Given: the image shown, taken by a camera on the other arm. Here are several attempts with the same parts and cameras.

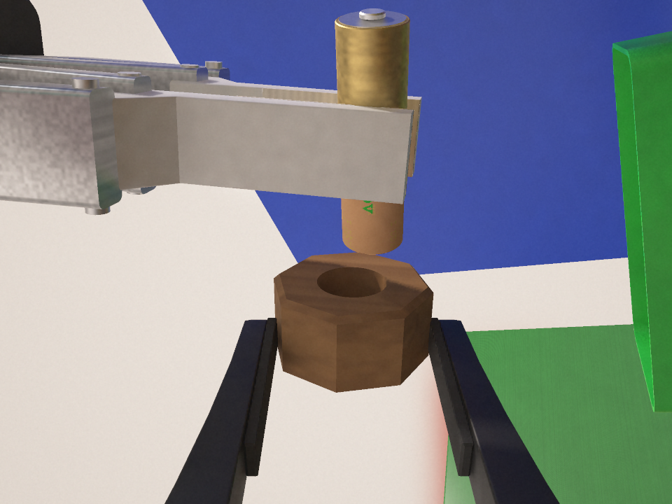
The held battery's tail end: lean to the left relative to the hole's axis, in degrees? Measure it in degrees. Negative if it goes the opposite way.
2

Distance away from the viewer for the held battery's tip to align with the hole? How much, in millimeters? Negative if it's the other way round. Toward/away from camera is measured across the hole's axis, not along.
0.4

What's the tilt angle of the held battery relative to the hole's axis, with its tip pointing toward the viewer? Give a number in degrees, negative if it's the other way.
-12
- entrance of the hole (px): [351, 281]
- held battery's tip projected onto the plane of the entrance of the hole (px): [371, 282]

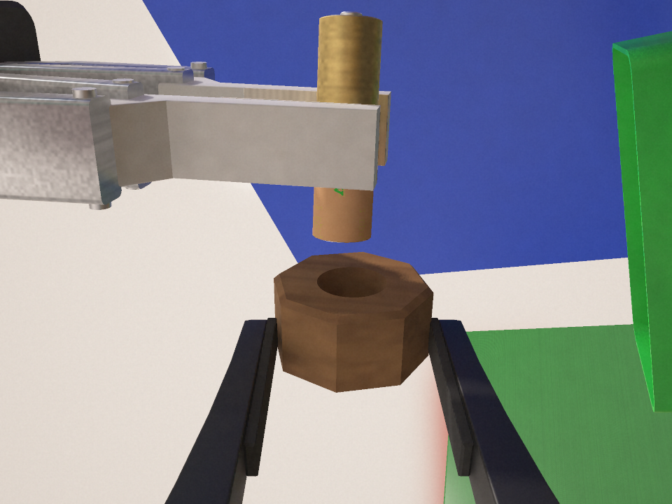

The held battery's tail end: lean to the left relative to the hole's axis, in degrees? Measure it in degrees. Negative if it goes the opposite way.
-2

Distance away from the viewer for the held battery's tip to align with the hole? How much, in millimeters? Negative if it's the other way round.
-3.4

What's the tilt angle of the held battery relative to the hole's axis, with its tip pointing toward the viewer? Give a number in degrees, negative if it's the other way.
9
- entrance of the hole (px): [351, 281]
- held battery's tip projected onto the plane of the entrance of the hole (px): [341, 275]
